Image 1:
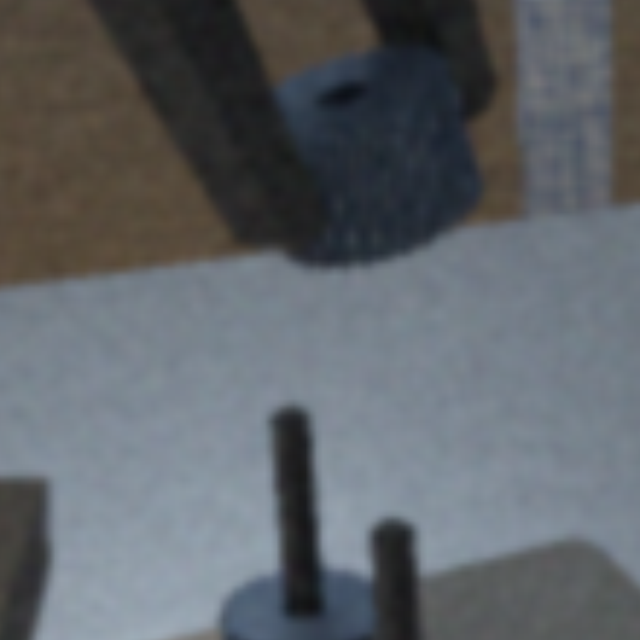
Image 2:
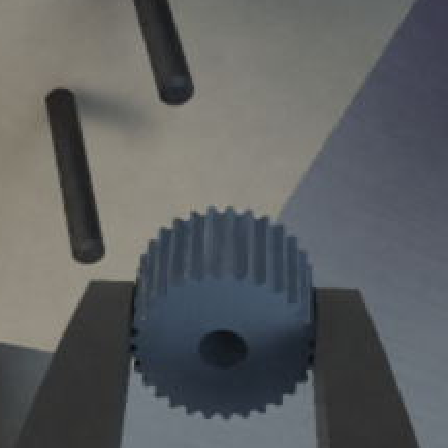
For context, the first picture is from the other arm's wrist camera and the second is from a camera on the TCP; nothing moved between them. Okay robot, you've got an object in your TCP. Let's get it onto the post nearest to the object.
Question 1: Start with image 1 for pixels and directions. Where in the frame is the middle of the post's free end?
(392, 524)

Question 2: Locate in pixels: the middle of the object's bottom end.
(383, 216)

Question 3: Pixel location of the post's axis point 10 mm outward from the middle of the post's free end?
(387, 440)

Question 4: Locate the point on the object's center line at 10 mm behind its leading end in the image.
(352, 126)

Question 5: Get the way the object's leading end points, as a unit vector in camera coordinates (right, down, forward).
[0.29, 0.81, 0.51]

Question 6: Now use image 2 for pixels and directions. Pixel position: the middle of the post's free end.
(177, 95)

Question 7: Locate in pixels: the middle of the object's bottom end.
(224, 280)

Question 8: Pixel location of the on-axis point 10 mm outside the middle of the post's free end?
(190, 140)

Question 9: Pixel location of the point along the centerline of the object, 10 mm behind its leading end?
(223, 331)

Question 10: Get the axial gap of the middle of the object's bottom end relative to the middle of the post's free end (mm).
35.4 mm

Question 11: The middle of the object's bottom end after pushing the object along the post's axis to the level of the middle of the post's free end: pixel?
(175, 103)

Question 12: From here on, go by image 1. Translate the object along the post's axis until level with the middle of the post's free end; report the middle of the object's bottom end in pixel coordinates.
(400, 529)

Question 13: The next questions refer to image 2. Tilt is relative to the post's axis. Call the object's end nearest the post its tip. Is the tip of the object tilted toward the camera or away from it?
away

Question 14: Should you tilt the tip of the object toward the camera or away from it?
toward

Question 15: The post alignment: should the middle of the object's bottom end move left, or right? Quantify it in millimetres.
Right, 0.6 mm

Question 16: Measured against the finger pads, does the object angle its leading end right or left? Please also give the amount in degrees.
0°

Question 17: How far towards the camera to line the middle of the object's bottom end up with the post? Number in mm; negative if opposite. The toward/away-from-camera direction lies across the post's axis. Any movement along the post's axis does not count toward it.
1.3

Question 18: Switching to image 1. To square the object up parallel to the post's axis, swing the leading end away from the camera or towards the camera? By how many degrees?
Towards, 3°
